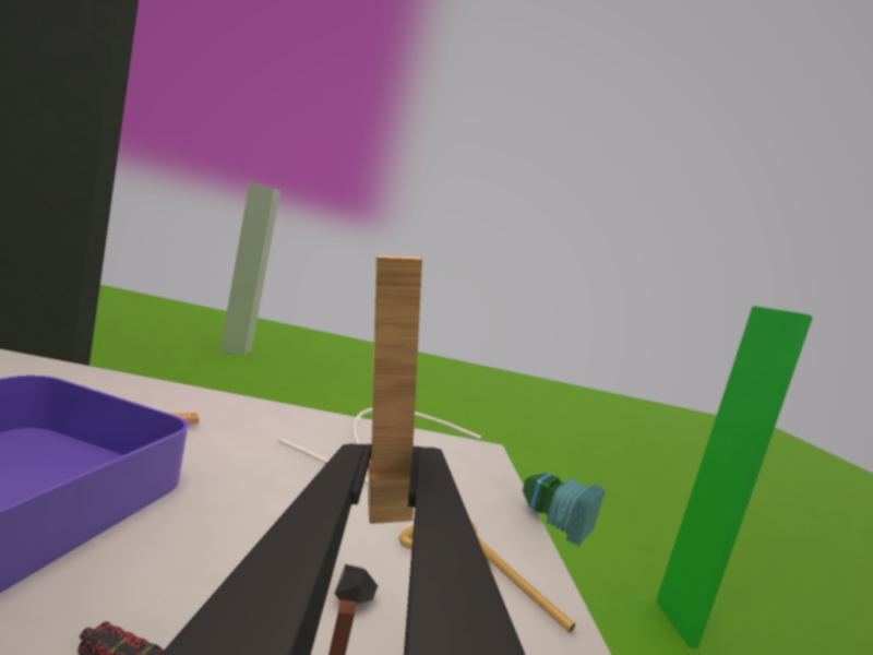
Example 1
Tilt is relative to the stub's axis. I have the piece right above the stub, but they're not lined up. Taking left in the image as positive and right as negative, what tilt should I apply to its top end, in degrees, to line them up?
-10°
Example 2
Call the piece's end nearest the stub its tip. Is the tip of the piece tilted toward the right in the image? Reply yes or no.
yes
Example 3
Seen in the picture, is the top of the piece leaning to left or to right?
left
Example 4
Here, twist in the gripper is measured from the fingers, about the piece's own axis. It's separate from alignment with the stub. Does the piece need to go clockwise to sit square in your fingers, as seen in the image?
Yes
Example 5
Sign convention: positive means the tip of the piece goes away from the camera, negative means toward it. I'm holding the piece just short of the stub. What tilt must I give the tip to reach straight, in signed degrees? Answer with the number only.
-5
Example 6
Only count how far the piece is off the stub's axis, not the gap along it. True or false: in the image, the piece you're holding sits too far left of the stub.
False
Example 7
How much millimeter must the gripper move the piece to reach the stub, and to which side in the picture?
6.1 mm to the left
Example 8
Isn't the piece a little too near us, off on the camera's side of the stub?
No
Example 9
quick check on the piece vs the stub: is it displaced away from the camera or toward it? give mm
away from the camera, 7.8 mm
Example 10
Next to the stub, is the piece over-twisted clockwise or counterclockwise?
counterclockwise
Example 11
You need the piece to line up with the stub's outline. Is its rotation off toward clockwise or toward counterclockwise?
It's off toward counterclockwise.
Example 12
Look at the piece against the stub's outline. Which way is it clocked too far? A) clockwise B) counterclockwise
B
